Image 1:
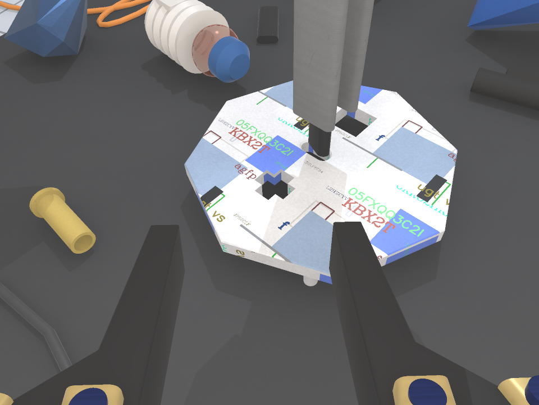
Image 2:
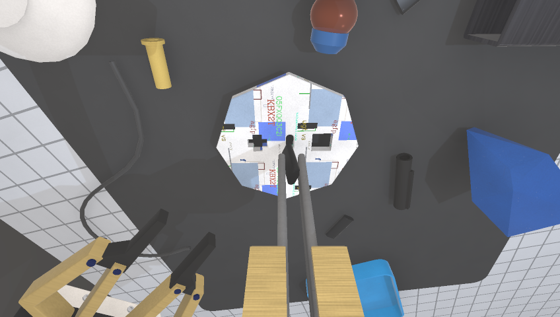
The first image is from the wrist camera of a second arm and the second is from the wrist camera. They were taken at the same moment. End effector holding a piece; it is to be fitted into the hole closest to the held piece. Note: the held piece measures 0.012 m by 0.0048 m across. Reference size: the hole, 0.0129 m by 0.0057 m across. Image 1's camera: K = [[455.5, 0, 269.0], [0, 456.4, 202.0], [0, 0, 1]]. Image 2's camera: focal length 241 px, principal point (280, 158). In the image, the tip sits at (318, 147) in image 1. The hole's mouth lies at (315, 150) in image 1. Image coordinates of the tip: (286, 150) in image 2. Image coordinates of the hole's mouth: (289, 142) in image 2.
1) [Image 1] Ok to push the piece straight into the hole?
No. Swing the piece's tail end 7° towards the camera, pivoting on its tip. Turn it 26° counterclockwise, as seen from its tail end. Shift the piece 1.1 mm left and 4.0 mm away from the camera. Then guide it straight in.

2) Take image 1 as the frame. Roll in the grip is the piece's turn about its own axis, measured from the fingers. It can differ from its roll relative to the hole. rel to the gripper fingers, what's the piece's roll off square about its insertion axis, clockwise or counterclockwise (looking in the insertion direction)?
clockwise

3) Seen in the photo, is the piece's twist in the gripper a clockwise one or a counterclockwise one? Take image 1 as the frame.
It's a clockwise twist.
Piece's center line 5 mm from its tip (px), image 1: (319, 136)
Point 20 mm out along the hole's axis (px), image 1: (318, 109)
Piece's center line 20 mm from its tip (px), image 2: (290, 165)
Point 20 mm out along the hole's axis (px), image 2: (291, 158)
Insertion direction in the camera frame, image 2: [-0.02, -0.57, 0.82]
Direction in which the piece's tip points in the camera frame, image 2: [-0.12, -0.52, 0.85]
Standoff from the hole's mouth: 5.3 mm
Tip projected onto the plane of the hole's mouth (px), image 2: (286, 146)
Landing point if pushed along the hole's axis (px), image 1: (318, 157)

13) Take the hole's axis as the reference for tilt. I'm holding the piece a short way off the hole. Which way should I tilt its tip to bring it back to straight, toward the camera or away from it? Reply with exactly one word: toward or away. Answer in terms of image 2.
toward
